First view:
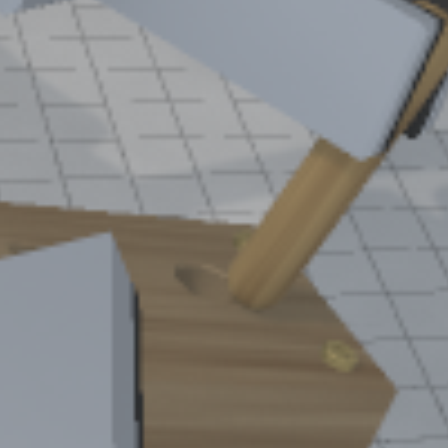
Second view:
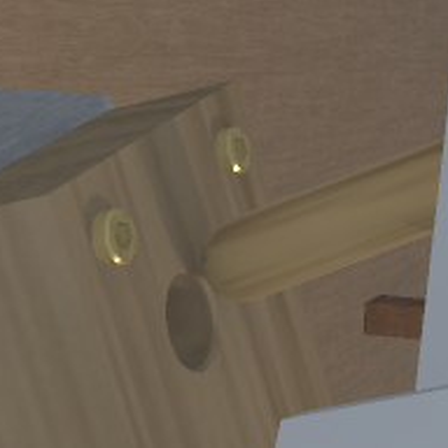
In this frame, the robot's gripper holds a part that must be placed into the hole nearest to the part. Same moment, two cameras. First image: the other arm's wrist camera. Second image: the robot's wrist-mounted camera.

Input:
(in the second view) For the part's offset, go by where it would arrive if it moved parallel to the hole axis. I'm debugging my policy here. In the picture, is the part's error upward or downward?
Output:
Upward
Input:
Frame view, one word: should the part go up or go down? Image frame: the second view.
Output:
down
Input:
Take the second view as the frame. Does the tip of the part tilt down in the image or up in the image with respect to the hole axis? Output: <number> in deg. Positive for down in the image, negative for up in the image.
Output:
+8.4
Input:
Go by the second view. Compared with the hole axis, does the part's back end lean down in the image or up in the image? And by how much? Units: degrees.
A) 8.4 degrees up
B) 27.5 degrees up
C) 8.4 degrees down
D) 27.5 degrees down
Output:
A
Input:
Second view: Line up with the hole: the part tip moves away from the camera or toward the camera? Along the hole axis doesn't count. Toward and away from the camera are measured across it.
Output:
toward
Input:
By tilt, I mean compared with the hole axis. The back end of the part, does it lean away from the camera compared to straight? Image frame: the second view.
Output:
Yes
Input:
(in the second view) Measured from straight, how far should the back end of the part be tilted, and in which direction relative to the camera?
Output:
4.9°, toward the camera
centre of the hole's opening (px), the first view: (209, 282)
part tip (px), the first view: (242, 301)
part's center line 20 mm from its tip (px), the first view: (336, 169)
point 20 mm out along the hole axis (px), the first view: (275, 134)
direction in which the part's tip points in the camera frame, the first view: [-0.48, 0.74, 0.47]
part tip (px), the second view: (207, 272)
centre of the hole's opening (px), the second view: (193, 319)
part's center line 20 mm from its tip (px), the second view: (425, 190)
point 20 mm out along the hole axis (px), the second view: (420, 272)
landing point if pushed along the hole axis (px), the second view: (204, 273)
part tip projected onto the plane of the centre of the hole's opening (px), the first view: (241, 303)
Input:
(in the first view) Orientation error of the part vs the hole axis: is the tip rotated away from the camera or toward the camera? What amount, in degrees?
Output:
away, 1.2 degrees
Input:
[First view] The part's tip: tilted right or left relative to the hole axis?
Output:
left
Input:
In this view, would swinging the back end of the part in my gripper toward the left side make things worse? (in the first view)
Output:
No
